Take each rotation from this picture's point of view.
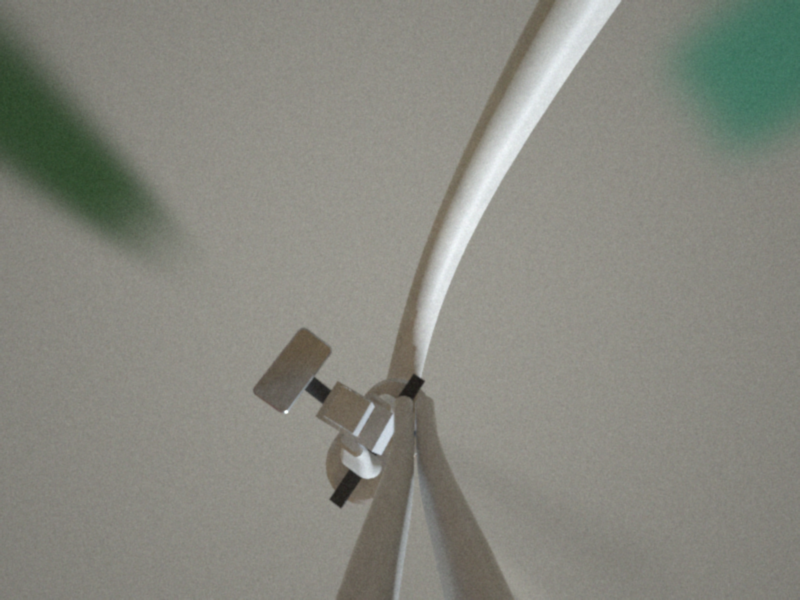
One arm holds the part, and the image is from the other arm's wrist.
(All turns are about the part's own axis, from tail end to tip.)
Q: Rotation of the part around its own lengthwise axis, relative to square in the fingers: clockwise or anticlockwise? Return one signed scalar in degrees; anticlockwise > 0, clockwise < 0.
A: 4
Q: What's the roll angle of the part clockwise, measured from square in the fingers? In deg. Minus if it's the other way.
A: -4
